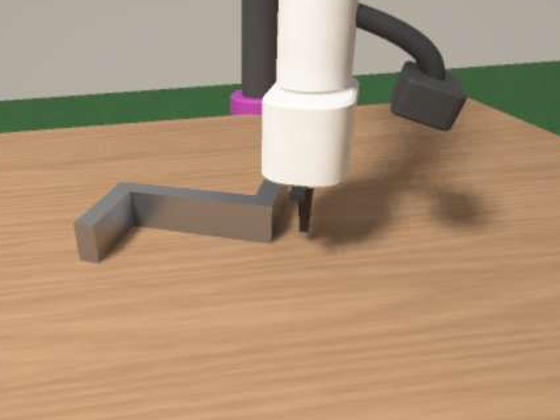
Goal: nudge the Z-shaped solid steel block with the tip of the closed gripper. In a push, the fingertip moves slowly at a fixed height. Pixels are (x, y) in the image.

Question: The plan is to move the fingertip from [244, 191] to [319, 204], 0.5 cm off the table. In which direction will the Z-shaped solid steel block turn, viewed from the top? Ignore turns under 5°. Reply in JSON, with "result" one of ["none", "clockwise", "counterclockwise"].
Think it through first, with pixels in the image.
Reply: In the image, it goes mostly right.
The center of mass is at [192, 211]. Projected to the push's height, it's at [192, 223].
The push's line passes above the center of mass.
Pushing right, above the center of mass, turns it clockwise.
Answer: {"result": "clockwise"}
